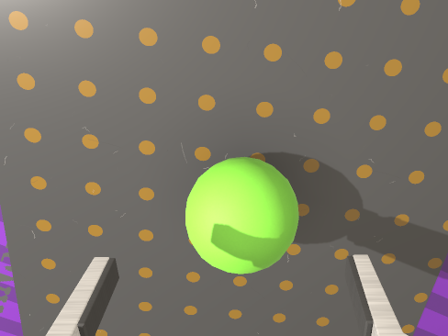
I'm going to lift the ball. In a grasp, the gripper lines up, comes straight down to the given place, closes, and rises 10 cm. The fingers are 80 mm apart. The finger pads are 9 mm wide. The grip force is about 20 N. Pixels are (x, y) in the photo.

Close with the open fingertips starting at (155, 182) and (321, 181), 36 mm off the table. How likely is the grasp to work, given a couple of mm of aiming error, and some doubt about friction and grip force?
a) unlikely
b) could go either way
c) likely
a
